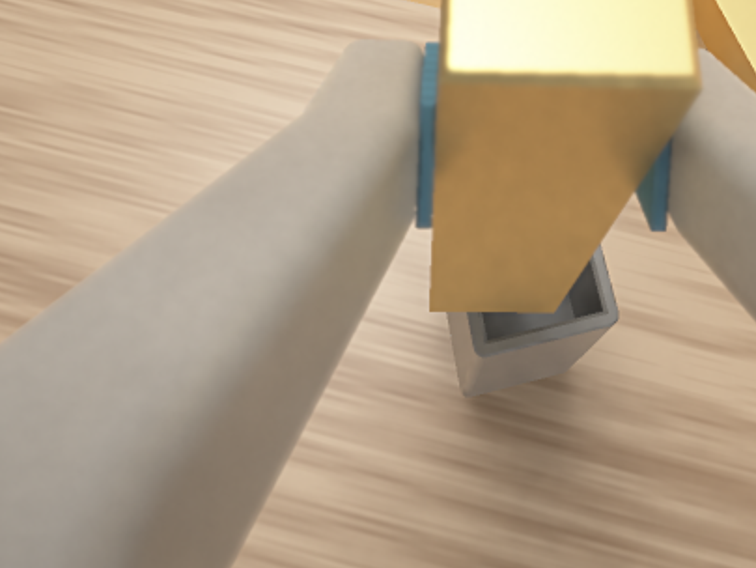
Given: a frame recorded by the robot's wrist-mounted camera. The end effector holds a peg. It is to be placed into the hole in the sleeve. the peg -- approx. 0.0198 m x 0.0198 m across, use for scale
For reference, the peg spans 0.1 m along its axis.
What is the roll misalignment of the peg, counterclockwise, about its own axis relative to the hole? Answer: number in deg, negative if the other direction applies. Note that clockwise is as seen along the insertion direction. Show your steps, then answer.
Across its bottom, its midline runs from [436, 246] to [547, 247]
Matched to the hole, that would run from [437, 259] to [545, 235]
So it's rolled about 13° clockwise
So: -13

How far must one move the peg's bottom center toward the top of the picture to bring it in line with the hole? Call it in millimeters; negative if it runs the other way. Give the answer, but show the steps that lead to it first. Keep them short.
Bottom at [492, 247], hole at [532, 262]
Gap along the axis ≈ 10.0 mm
Pushed straight in, it lands at [488, 260]
Its miss has a component of 1.1 px toward the top of the picture
Scale that way ≈ 6.15 px/mm
Offset = 1.1 / 6.15 = 0.2 mm
So: -0.2

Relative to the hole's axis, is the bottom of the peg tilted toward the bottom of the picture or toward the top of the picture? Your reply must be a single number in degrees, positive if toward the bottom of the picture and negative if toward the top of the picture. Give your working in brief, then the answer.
Bottom at [492, 247]
50 mm back along its center line: [516, 154]
If it were straight, that would be at [516, 154]
The difference has a component of 0.0 px toward the top of the picture
At about 8.23 px/mm, that's 0.0 / 8.23 = 0.0 mm
Its top leans asin(0.0 / 50) = 0° that way
So: 0
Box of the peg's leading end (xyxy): [434, 190, 548, 307]
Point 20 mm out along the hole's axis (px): [544, 235]
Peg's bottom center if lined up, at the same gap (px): [538, 249]
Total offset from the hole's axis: 7.6 mm
